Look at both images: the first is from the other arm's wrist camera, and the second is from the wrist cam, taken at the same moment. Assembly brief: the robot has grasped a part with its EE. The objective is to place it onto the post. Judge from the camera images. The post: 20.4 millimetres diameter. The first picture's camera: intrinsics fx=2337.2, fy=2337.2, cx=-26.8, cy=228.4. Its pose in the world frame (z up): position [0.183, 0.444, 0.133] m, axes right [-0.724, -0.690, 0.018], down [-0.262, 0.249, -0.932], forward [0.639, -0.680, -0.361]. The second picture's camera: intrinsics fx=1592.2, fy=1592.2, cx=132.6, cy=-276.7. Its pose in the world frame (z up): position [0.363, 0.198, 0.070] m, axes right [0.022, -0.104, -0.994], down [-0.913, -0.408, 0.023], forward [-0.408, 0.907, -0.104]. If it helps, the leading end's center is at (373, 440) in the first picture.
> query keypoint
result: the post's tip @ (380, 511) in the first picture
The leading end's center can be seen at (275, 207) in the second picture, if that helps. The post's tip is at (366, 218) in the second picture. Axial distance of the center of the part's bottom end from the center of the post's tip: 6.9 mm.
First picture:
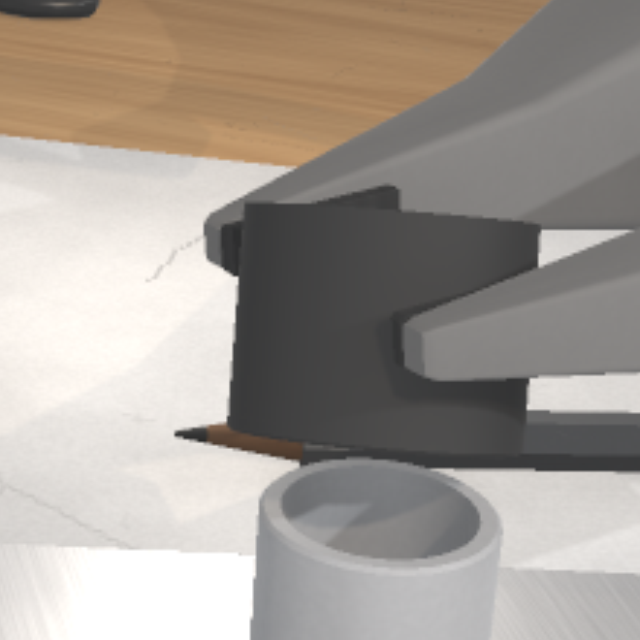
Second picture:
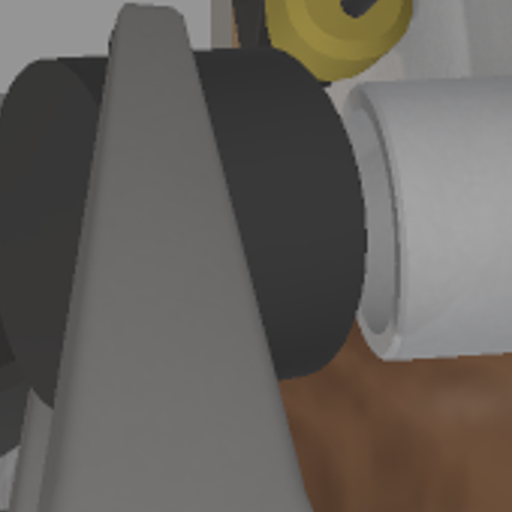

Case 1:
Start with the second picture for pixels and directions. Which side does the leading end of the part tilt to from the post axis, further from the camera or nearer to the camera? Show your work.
If it were straight, the part would be seen about 80° from end-on
It's seen about 58° from end-on
Its tail end leans 80 - 58 = 22° nearer to the camera, so its leading end points further from the camera
Final answer: Further
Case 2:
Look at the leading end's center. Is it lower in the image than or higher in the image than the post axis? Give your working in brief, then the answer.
Leading end at (275, 207), post at (366, 218)
Gap along the axis ≈ 6.9 mm
Pushed straight on, it lands at (362, 202)
Its miss has a component of 16.4 px toward the top of the picture
Scale that way ≈ 13.58 px/mm
Offset = 16.4 / 13.58 = 1.2 mm
Final answer: Higher
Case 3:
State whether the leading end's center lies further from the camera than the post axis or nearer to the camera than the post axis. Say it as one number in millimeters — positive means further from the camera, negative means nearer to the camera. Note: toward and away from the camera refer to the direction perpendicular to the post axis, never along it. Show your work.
The second picture: leading end at (275, 207), post at (366, 218)
The first picture: leading end at (373, 440), post at (380, 511)
Let g be the gap along the axis, d the offset away from the second picture's camera, and s the offset downward in the second picture
s ≈ -1.2 mm
In the second picture it looks 6.8 mm out along the axis: 0.97 g + 0.23 d = 6.8
In the first picture it looks 5.7 mm out along the axis: 0.89 g - 0.45 d + 0.08 s = 5.7
Solving: g = 6.9 mm, d = 0.7 mm
Final answer: 0.7
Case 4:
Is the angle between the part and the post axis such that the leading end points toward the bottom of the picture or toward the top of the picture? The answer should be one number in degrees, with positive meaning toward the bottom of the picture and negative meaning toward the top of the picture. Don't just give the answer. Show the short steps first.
Leading end at (275, 207)
10 mm back along its center line: (161, 219)
If it were straight, that would be at (146, 214)
The difference has a component of 6.8 px toward the bottom of the picture
At about 13.91 px/mm, that's 6.8 / 13.91 = 0.5 mm
Its tail end leans asin(0.5 / 10) = 3° that way, so its leading end points toward the top of the picture
Final answer: -3
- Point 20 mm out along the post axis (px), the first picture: (400, 292)
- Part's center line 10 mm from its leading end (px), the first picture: (382, 321)
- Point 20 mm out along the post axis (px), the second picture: (106, 232)
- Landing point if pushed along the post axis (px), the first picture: (366, 514)
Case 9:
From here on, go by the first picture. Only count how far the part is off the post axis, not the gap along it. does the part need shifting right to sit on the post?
yes
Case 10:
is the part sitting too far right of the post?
no
